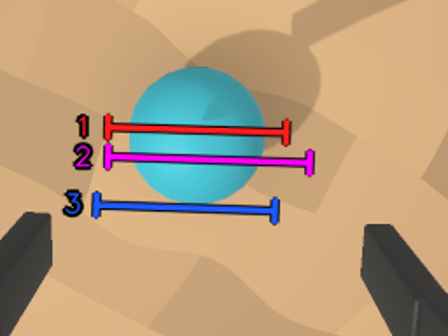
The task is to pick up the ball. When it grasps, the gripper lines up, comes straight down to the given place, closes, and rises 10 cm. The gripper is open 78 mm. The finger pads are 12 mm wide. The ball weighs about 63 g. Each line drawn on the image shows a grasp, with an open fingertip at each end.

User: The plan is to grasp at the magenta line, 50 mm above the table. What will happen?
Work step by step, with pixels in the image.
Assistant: Open fingertips: (108, 156) and (309, 162)
Way in: clear.
The fingers overlap it by 8 mm from their tips.
They meet a corner or a slope.
That's too steep for friction to hold.
Answer: It slips out of the fingers as they lift.
